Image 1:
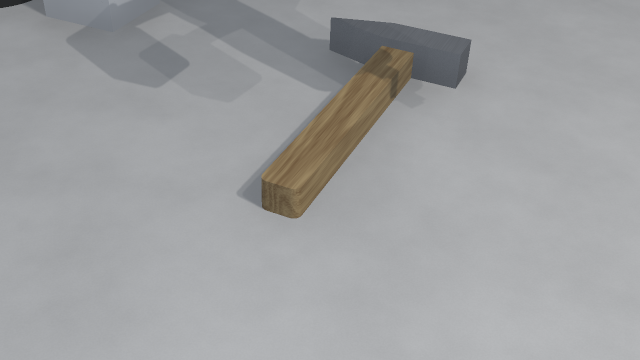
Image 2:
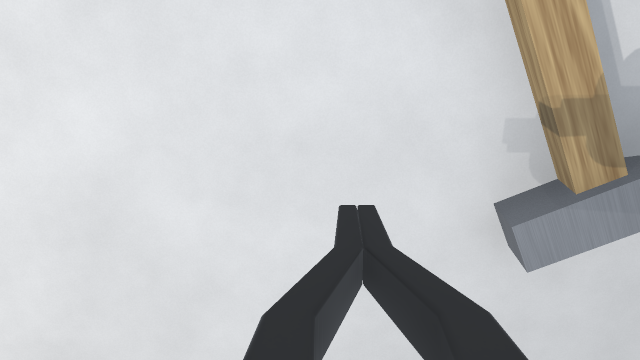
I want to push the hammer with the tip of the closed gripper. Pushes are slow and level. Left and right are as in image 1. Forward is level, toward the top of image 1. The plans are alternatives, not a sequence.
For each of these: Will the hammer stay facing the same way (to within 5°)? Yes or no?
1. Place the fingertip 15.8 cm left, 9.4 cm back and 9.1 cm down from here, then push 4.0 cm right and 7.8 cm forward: Yes
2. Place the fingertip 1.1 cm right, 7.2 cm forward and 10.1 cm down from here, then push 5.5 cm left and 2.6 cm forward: Yes
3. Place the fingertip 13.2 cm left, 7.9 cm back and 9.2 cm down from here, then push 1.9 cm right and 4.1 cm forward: Yes
